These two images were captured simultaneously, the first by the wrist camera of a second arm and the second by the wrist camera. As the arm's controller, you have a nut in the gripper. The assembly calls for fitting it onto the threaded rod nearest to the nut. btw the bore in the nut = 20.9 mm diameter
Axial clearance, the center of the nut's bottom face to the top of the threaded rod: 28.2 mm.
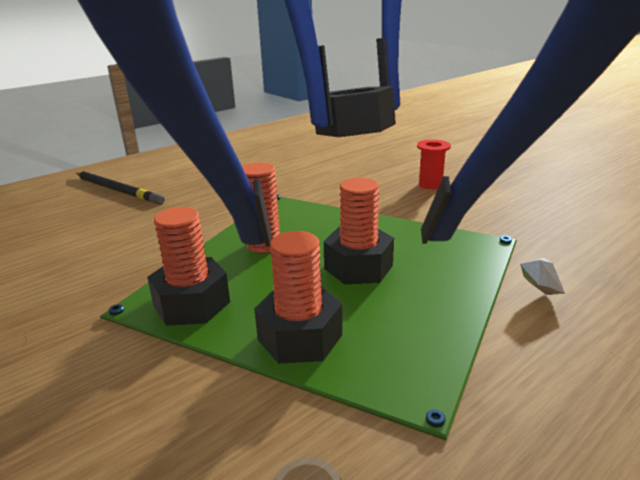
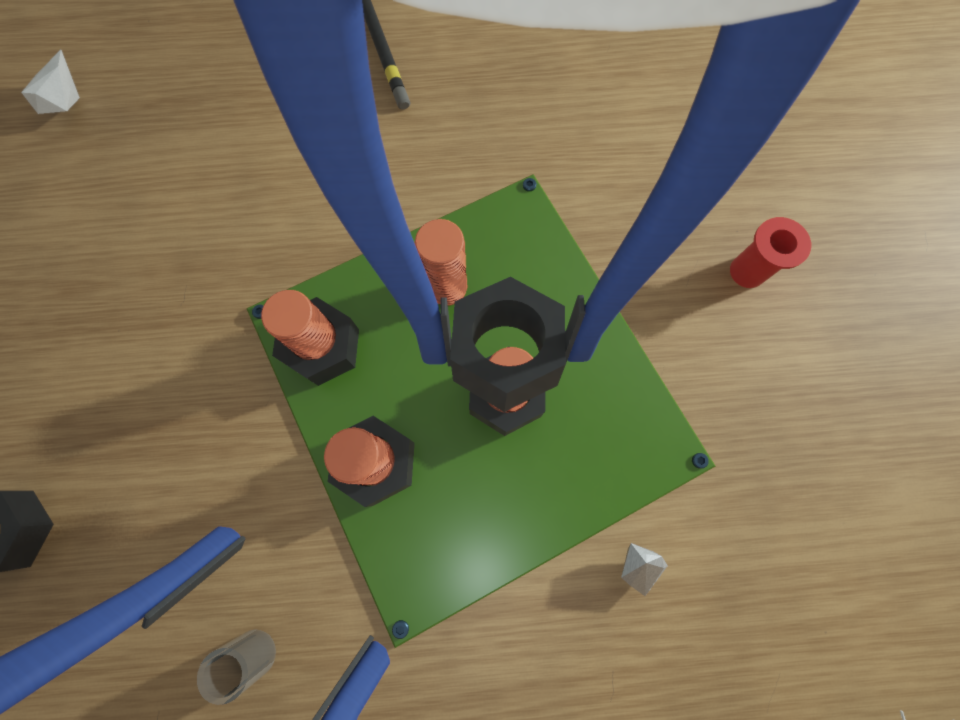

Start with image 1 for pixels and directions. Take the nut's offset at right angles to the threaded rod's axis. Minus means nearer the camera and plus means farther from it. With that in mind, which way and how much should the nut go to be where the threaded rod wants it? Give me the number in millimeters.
+3.4 mm

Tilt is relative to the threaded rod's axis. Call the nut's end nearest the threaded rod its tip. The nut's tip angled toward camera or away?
toward

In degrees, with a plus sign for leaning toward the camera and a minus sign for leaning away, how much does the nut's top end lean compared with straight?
-7°

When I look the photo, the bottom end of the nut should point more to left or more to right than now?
left

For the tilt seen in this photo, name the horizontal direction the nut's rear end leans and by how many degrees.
Left, 6°
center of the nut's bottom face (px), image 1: [355, 129]
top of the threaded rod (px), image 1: [359, 184]
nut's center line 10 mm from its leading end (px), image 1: [353, 107]
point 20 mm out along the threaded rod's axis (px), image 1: [359, 144]
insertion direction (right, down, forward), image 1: [0.03, 0.88, 0.47]
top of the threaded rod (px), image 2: [511, 371]
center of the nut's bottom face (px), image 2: [506, 356]
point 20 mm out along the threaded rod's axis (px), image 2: [515, 358]
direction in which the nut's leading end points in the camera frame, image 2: [0.00, 0.40, 0.92]
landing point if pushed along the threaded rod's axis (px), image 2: [502, 375]
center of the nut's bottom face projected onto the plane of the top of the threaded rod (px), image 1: [355, 186]
